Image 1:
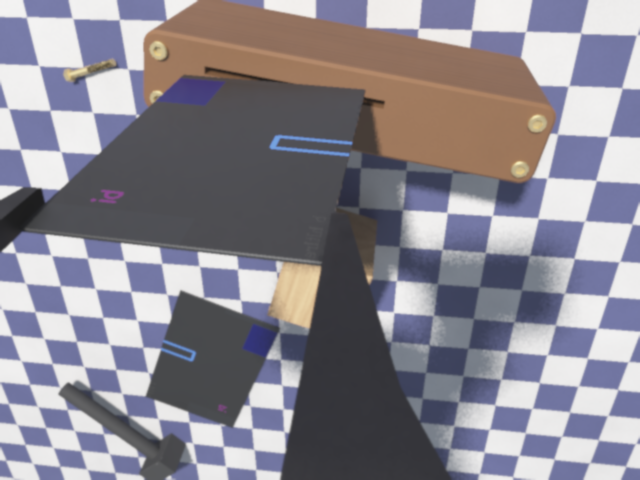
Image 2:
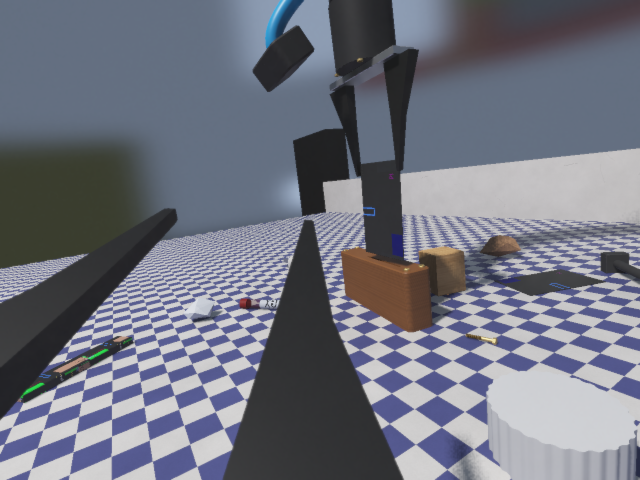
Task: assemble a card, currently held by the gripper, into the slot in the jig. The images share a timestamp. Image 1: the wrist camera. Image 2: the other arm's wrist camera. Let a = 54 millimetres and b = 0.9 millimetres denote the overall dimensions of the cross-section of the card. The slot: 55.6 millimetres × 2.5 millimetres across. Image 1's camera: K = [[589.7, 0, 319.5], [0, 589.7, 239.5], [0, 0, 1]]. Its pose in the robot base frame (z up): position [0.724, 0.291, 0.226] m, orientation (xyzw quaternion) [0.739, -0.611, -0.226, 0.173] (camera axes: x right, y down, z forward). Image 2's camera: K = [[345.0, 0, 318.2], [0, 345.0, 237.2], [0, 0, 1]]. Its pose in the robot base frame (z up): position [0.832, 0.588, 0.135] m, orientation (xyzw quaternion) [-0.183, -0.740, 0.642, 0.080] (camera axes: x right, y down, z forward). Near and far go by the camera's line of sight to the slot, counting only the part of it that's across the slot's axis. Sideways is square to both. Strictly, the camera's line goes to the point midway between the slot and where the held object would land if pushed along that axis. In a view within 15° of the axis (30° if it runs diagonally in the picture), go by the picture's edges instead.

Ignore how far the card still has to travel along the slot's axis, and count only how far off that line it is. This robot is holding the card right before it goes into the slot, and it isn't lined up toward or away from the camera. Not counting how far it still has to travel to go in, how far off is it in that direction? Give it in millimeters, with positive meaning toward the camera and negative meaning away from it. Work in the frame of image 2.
+5.9 mm
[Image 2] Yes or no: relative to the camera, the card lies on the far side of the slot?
No
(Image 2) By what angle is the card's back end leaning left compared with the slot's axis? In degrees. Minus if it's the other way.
-1.8
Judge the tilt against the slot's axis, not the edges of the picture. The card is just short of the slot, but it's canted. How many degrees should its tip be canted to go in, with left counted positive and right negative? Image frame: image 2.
-1.8°
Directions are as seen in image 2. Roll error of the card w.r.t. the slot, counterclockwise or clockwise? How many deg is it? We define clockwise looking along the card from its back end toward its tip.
6.8° counterclockwise
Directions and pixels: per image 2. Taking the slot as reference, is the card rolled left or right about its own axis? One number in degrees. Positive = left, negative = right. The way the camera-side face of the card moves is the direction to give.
-6.8
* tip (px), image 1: [273, 83]
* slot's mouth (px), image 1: [294, 87]
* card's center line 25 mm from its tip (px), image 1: [252, 114]
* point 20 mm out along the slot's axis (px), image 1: [282, 110]
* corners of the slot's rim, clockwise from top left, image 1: [204, 66], [385, 101], [383, 108], [204, 74]
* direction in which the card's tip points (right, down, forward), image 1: [0.15, -0.55, 0.82]
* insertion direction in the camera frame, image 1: [0.12, -0.53, 0.84]
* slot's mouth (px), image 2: [383, 261]
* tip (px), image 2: [383, 256]
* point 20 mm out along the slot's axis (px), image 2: [381, 240]
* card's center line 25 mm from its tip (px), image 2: [382, 229]
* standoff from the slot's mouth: 6.4 mm
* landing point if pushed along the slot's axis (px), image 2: [384, 262]
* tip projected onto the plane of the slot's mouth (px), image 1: [277, 76]
